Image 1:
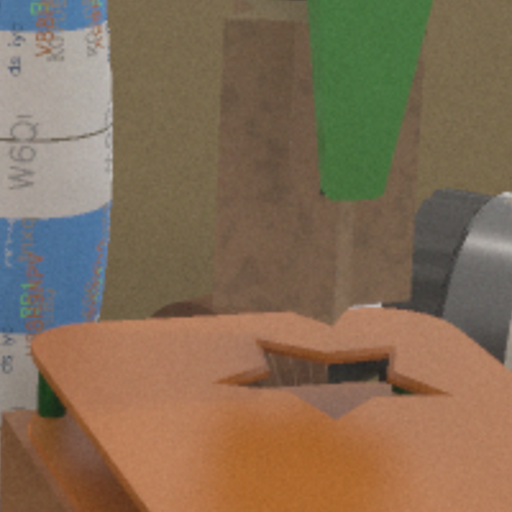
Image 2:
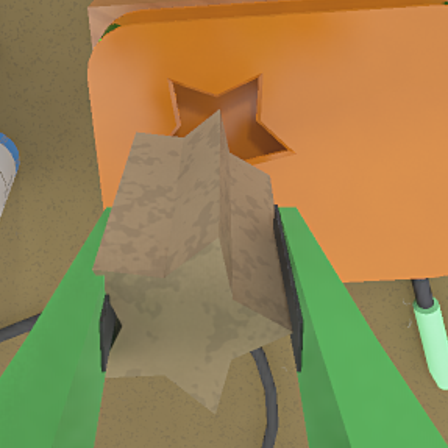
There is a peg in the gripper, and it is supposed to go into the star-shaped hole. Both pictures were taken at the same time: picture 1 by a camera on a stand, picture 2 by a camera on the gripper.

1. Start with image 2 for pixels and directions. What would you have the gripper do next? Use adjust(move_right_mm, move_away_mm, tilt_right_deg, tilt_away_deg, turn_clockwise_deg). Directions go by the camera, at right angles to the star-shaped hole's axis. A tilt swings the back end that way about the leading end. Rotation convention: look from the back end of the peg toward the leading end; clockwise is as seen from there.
adjust(5.7, -3.7, 1, 0, 13)
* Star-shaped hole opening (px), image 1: (329, 375)
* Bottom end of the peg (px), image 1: (302, 293)
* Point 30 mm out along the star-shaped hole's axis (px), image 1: (340, 198)
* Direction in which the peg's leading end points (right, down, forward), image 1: [-0.03, 0.98, 0.21]
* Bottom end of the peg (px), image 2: (196, 173)
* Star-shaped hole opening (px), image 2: (219, 135)
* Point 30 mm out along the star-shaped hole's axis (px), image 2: (221, 202)
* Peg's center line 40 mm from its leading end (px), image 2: (185, 295)
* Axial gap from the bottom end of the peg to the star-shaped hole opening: 12.2 mm
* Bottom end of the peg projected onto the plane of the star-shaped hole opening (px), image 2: (197, 148)
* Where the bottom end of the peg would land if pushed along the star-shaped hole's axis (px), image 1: (298, 364)
